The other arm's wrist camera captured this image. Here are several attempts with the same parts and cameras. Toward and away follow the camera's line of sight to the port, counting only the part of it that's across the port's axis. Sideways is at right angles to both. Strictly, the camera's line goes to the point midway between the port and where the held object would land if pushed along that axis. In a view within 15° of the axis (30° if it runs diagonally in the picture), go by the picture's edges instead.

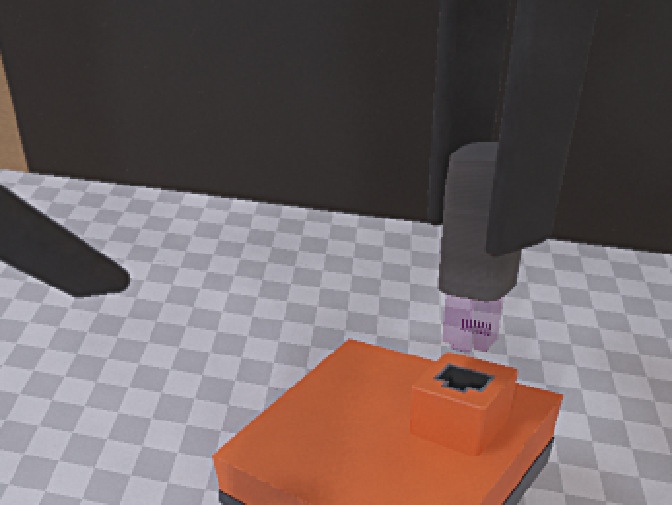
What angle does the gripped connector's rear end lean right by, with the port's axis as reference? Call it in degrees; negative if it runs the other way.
0
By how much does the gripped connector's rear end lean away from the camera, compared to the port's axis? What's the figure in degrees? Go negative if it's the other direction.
0
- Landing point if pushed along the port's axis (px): (464, 377)

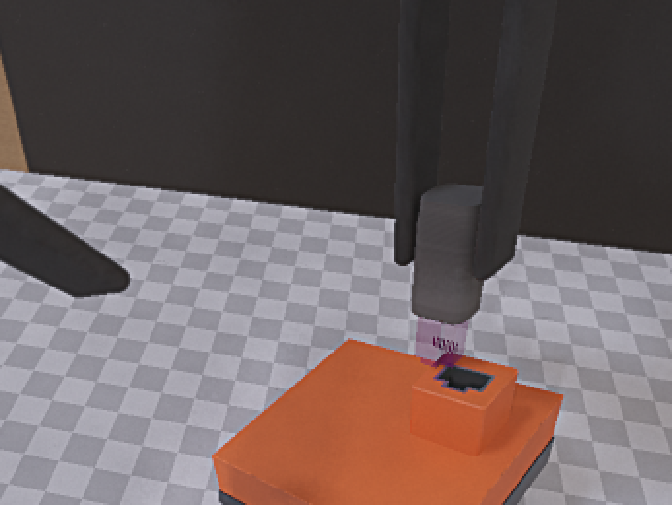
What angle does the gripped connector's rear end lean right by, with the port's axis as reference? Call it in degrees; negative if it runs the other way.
+2
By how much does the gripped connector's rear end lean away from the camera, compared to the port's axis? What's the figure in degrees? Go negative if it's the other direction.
-1
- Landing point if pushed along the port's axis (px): (438, 357)

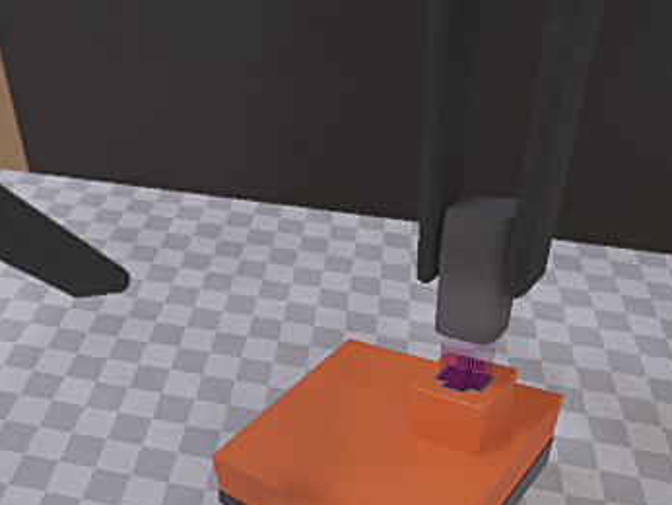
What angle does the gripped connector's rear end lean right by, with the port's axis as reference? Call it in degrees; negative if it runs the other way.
0
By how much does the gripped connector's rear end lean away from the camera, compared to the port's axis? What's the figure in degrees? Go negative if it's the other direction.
0
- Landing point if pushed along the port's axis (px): (464, 377)

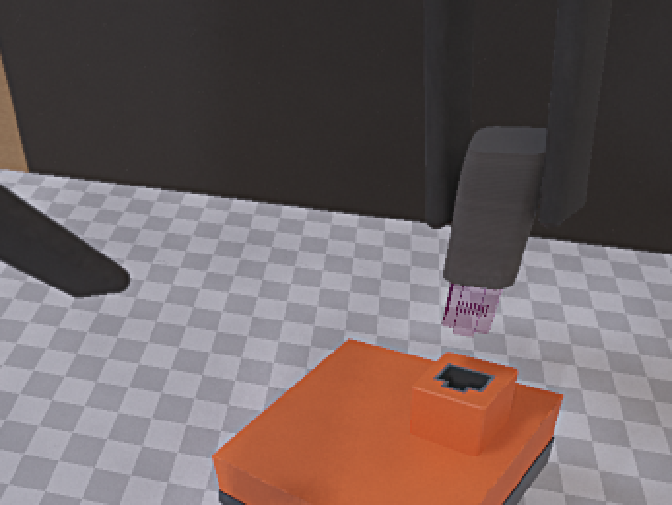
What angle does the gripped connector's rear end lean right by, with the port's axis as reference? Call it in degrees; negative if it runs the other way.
+5
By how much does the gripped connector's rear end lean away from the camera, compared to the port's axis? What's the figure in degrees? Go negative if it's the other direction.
-8
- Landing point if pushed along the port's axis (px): (461, 369)

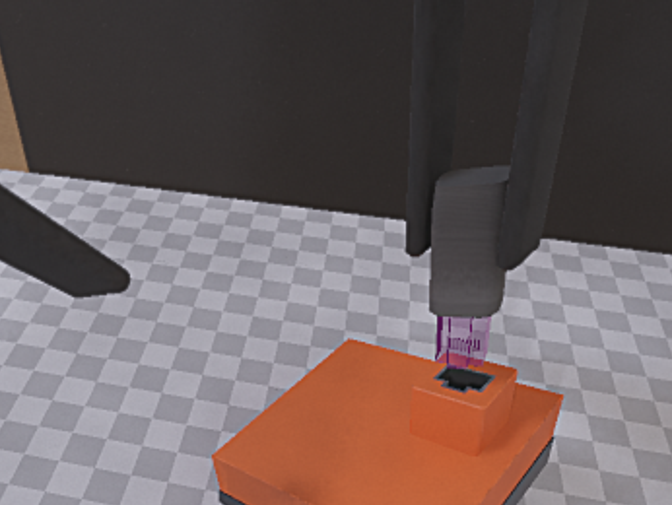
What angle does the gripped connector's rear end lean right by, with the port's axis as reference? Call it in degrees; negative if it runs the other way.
-2
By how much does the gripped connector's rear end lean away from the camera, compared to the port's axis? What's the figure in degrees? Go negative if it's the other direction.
+2
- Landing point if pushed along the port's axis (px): (458, 379)

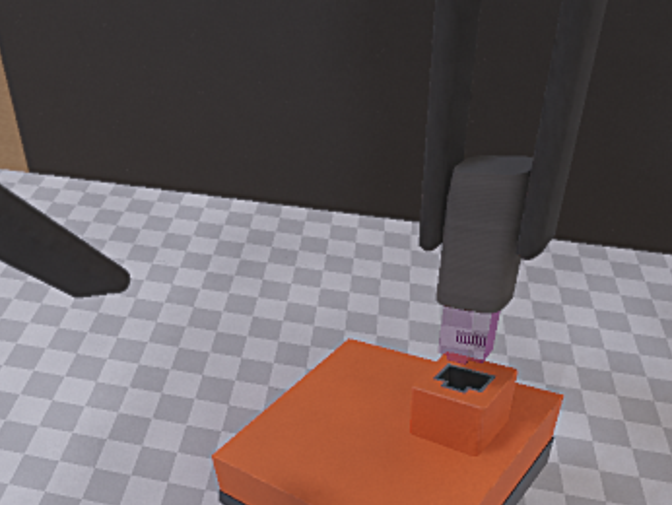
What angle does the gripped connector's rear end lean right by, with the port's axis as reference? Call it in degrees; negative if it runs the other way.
+2
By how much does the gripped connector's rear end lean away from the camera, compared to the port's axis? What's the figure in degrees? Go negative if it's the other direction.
+1
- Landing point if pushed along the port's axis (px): (461, 381)

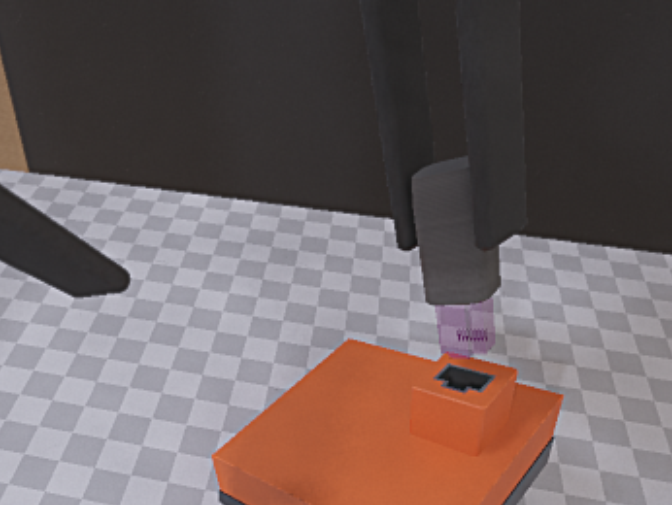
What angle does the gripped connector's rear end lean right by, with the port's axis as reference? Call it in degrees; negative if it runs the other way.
-11
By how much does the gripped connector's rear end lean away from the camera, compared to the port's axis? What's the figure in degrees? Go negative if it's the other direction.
+6
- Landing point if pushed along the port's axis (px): (464, 377)

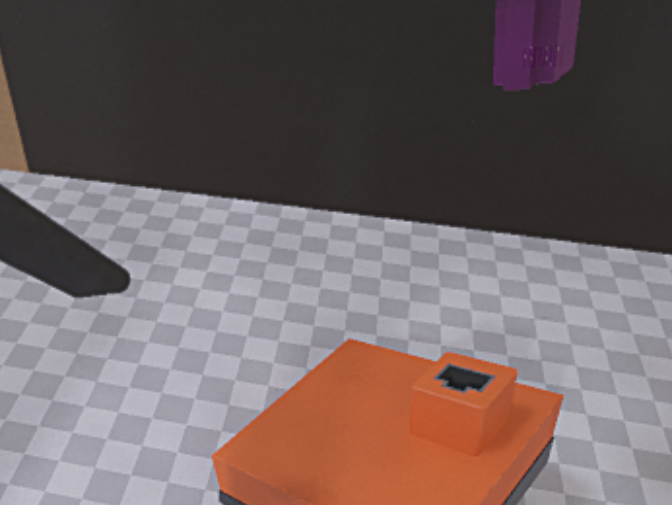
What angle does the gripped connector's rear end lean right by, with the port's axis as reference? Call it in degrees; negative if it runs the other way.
-5
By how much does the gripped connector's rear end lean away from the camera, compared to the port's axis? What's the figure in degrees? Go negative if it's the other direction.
-6
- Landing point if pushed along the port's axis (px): (485, 372)
